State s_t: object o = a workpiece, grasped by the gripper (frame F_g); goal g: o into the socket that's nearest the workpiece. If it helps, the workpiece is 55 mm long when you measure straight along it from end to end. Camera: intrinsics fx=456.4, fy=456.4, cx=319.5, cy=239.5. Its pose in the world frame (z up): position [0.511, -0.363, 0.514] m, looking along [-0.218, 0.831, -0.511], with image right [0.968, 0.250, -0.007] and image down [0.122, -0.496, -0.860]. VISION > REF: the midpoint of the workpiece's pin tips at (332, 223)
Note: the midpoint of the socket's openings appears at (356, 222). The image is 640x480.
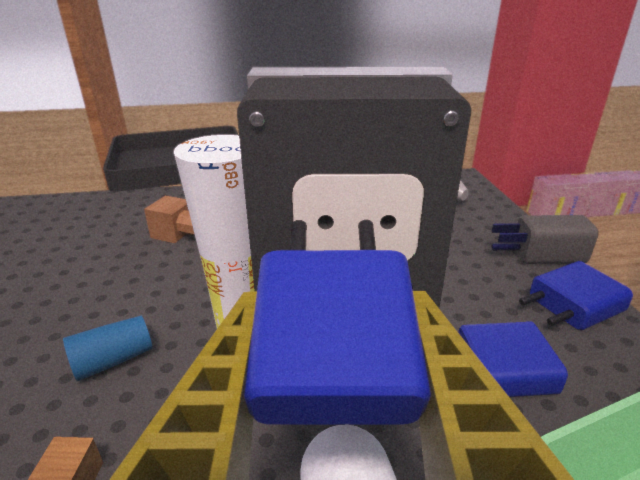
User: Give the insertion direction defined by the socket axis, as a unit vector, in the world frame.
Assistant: [-0.24, 0.97, 0.00]

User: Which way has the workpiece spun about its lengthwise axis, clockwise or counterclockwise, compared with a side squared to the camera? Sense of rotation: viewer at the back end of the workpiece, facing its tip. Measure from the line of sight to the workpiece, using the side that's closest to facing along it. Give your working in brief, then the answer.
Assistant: Across its tip, its midline runs from (291, 224) to (372, 223)
Square to the camera, that would run from (292, 225) to (372, 222)
So it's rolled about 2° clockwise
=> clockwise

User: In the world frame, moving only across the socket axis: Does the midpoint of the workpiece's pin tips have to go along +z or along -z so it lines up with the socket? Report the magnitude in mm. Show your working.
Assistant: Move right ≈ 7.2 mm, along [0.97, 0.24, 0.09]
Move farther from the camera ≈ 4.2 mm, along [0.09, 0.02, -1.00]
z: 7.2 × 0.09 + 4.2 × -1.0 = -3.6 mm
=> -z, 3.6 mm

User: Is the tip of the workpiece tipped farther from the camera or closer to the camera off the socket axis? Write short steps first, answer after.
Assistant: If it were straight, the workpiece would be seen about 29° from end-on
It's seen about 44° from end-on
Its back end leans 44 - 29 = 15° farther from the camera, so its tip points closer to the camera
=> closer

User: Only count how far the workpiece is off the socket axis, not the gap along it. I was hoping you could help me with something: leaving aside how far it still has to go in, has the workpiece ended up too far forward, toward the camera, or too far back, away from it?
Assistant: forward

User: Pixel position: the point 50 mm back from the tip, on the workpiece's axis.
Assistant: (336, 389)

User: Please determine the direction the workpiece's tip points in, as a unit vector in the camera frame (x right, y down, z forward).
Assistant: [0.00, -0.72, 0.69]

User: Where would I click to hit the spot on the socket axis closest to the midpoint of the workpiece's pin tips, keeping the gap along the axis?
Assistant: (358, 234)

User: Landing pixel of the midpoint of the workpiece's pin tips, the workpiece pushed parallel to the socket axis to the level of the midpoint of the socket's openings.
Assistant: (332, 212)

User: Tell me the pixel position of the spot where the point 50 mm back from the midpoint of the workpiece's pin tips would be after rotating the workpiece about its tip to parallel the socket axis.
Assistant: (336, 348)

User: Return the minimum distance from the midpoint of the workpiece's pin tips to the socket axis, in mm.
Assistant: 8.4 mm
